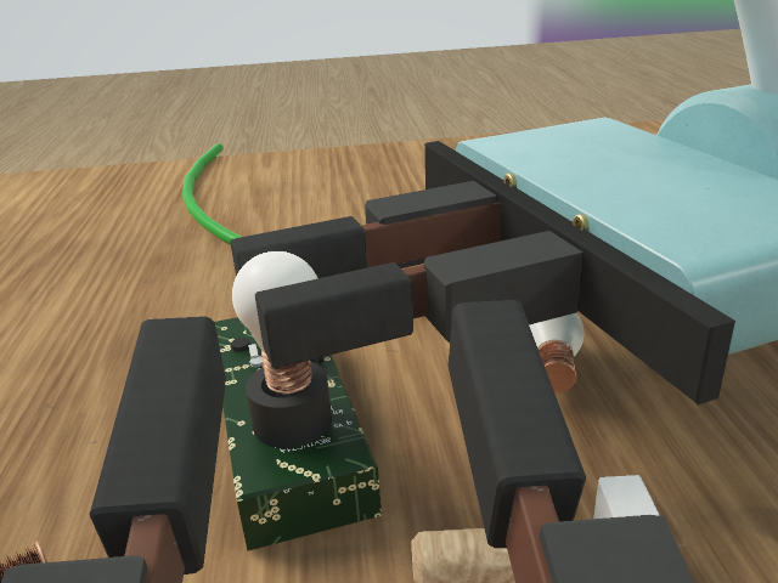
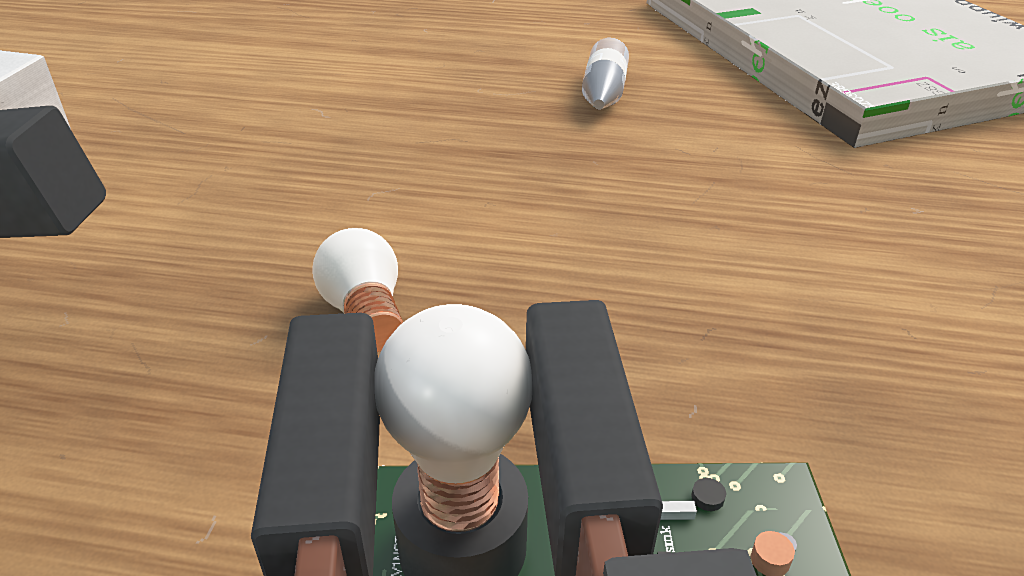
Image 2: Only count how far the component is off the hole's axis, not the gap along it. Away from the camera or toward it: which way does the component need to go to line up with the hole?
away
